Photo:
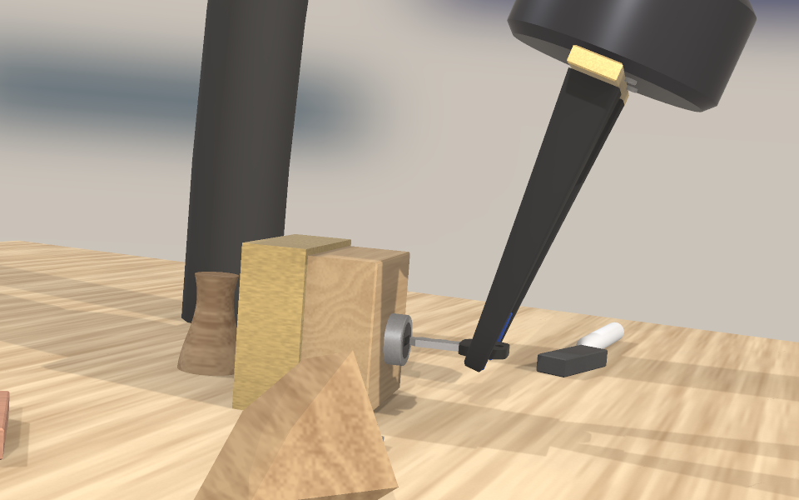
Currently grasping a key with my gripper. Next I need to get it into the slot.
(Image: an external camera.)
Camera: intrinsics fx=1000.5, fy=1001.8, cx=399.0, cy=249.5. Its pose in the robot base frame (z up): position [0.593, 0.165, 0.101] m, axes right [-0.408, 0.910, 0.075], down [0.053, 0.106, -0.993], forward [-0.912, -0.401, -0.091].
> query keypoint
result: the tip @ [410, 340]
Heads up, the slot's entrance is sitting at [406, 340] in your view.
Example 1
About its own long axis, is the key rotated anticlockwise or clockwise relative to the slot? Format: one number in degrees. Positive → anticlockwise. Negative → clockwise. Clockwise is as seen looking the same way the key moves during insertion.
0

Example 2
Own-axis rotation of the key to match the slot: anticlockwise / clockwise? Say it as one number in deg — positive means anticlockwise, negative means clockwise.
0

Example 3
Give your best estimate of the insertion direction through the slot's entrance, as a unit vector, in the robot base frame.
[0.18, -0.98, 0.00]

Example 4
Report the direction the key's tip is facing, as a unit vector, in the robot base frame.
[0.18, -0.98, 0.00]

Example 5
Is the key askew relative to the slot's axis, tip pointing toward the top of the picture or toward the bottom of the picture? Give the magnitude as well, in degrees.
0°

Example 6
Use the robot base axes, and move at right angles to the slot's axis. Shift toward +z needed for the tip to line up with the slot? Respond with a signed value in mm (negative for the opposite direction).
0

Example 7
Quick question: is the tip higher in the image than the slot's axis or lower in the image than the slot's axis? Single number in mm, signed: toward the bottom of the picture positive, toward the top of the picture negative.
0

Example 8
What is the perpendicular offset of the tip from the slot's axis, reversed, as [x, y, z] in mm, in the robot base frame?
[0.0, 0.0, -0.2]

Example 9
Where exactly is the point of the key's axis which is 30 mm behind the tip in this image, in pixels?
[484, 349]

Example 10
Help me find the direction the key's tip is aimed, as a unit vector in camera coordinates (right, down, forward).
[-0.97, -0.09, 0.23]

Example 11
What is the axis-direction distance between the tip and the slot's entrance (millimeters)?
1 mm

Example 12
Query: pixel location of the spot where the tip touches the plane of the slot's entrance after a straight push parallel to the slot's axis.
[406, 340]
